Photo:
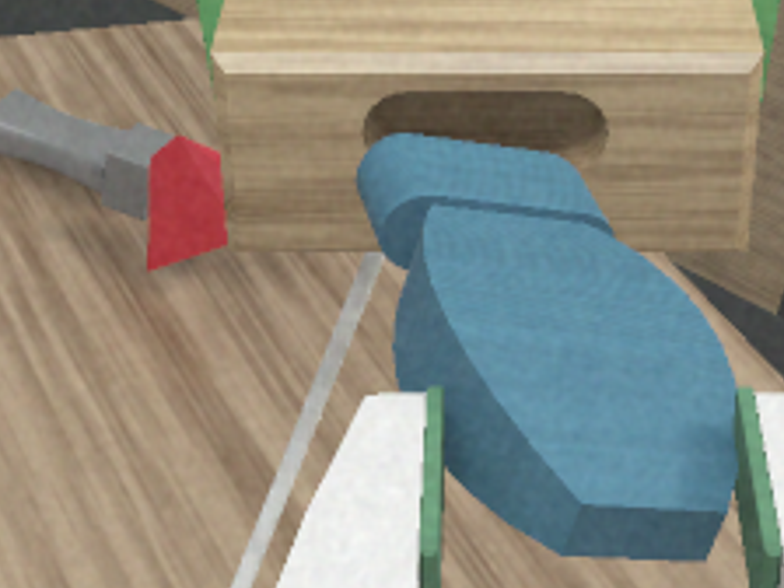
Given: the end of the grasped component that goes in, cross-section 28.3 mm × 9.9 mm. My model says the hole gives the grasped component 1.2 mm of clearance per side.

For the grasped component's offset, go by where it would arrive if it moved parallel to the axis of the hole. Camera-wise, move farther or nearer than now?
Farther
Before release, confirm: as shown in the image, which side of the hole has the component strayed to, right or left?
Left
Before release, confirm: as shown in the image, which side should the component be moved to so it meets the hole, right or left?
Right
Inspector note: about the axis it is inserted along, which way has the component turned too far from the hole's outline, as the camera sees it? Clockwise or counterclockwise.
clockwise
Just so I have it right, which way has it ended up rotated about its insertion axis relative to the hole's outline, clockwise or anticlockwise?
Clockwise
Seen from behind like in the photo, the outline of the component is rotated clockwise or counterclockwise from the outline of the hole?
clockwise
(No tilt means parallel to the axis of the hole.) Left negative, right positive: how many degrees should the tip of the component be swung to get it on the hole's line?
16°
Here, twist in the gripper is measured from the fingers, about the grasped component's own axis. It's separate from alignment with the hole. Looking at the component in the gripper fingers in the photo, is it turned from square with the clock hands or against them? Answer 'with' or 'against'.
with
